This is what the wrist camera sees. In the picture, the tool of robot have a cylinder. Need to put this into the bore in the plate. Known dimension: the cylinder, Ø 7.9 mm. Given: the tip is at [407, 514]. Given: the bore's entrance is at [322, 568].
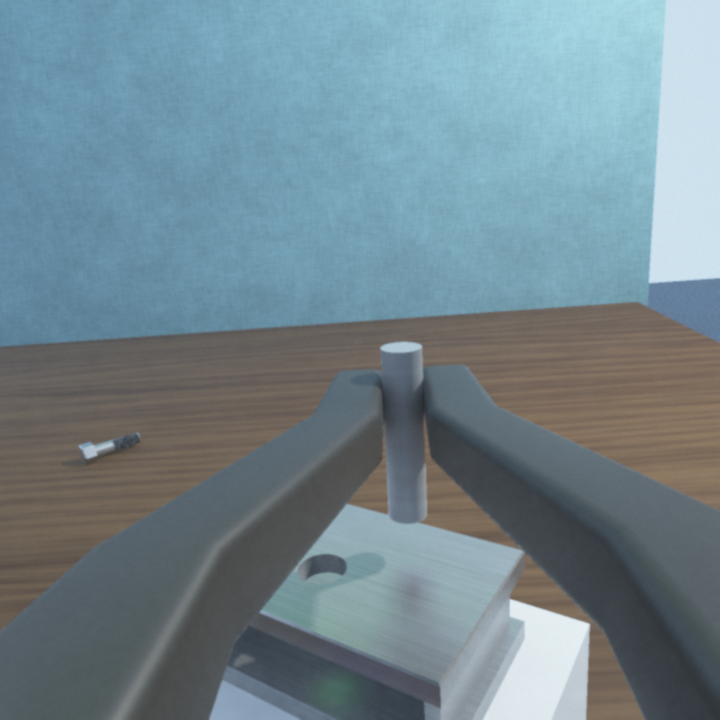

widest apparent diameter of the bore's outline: 50 px
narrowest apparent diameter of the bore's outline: 30 px
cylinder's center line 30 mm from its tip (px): [402, 374]
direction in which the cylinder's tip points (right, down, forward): [0.06, 0.96, 0.27]
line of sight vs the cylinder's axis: 61°

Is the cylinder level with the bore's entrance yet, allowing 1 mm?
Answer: no
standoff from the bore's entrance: 8.6 mm
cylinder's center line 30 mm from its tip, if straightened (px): [399, 375]
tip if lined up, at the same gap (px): [318, 531]
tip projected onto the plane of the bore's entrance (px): [410, 550]

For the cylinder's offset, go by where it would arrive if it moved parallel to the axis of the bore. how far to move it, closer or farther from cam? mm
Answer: closer, 3.7 mm

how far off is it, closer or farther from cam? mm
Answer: farther, 3.7 mm

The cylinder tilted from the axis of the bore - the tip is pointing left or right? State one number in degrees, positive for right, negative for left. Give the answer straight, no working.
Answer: -1

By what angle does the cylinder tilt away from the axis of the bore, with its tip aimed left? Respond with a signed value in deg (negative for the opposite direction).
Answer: +1

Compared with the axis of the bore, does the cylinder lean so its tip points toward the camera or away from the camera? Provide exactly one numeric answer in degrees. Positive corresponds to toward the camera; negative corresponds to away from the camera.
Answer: +2

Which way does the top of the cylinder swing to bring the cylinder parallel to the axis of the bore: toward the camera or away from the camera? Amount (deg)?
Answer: toward, 2°

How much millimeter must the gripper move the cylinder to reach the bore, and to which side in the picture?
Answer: 18.3 mm to the left
